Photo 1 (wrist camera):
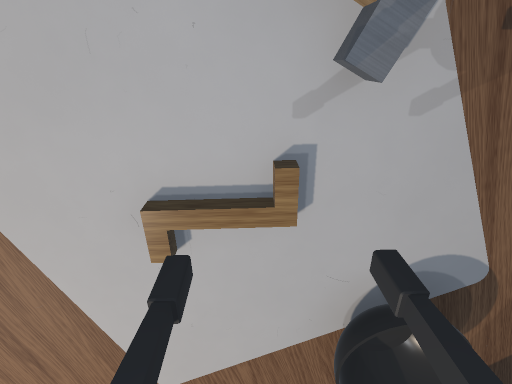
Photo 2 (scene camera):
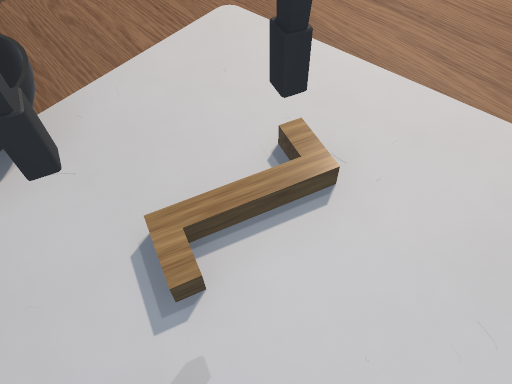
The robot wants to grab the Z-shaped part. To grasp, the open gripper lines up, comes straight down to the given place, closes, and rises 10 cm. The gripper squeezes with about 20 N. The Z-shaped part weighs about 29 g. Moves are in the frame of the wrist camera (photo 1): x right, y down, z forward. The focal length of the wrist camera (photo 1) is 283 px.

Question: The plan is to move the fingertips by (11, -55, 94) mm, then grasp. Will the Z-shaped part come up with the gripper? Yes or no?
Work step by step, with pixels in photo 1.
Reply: Open fingertips: (239, 151) and (332, 149)
Their height above the table: 6 mm
Way in: clear.
Between the pads: nothing. They close 5 mm to the side of it.
Answer: No
